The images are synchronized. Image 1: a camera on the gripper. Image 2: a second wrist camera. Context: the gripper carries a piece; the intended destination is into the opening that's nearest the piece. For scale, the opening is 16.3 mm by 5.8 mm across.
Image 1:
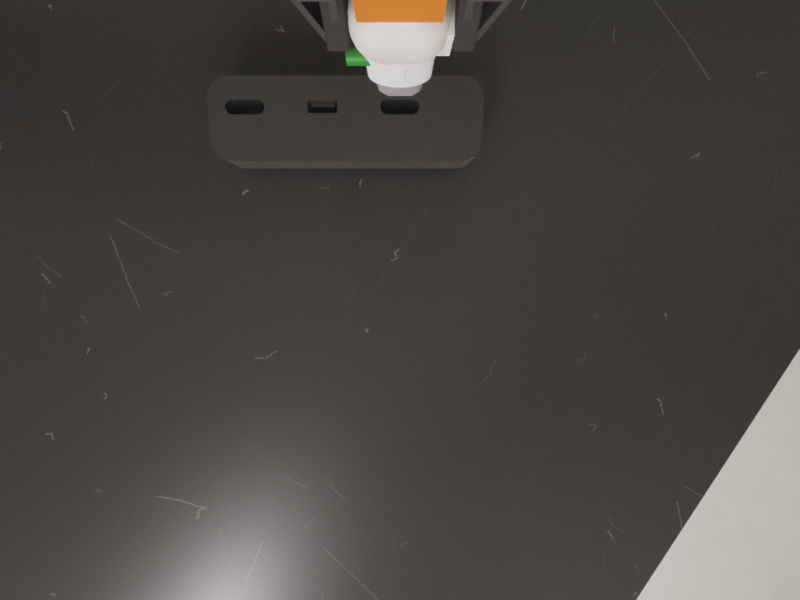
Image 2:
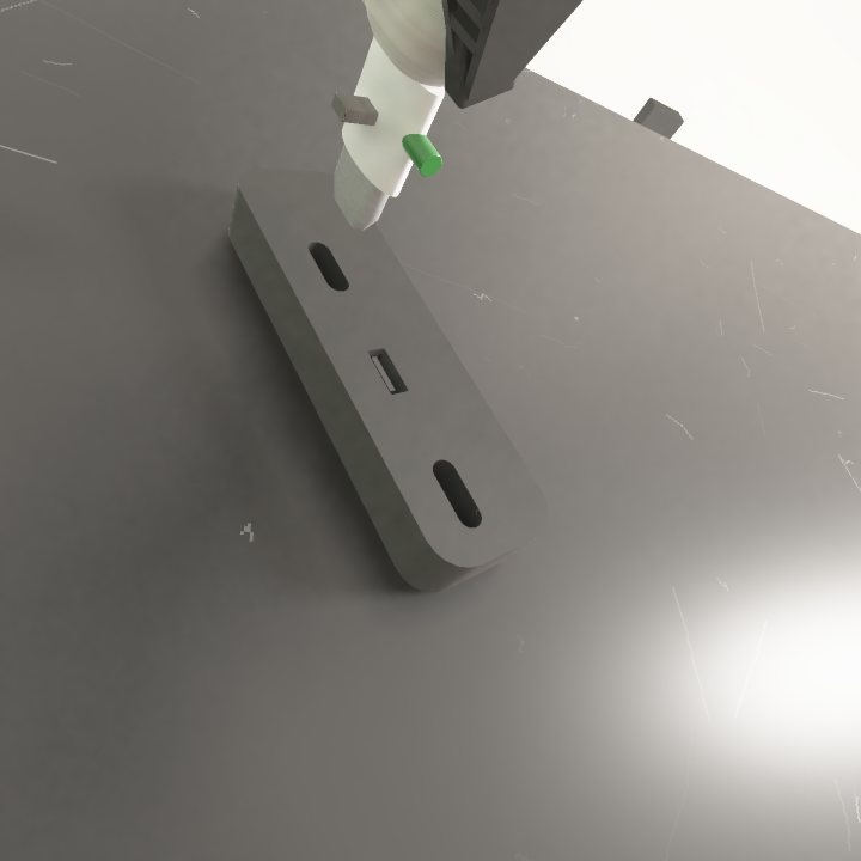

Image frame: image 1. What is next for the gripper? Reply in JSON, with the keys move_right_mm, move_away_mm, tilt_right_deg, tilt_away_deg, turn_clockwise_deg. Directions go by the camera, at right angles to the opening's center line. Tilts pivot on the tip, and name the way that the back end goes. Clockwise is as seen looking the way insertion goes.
{"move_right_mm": 0.0, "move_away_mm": 0.0, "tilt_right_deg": 0, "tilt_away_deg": 0, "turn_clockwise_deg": 0}

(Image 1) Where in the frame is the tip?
x=399, y=90

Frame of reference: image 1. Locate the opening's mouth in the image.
x=399, y=106

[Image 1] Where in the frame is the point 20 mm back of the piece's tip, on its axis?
x=399, y=64

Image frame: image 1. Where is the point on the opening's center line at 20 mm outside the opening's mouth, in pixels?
x=399, y=86

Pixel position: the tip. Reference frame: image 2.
x=349, y=211

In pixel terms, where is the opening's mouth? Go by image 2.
x=328, y=266

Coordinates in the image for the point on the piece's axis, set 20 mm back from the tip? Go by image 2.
x=382, y=130

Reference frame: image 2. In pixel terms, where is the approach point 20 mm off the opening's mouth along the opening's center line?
x=355, y=198

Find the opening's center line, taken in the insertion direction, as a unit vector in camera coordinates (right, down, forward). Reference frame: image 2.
[-0.42, 0.52, 0.74]

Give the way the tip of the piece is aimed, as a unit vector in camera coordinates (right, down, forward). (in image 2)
[-0.42, 0.52, 0.74]

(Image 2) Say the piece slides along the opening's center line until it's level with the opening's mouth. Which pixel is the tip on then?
x=328, y=266

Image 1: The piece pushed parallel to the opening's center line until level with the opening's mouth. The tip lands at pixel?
x=399, y=106
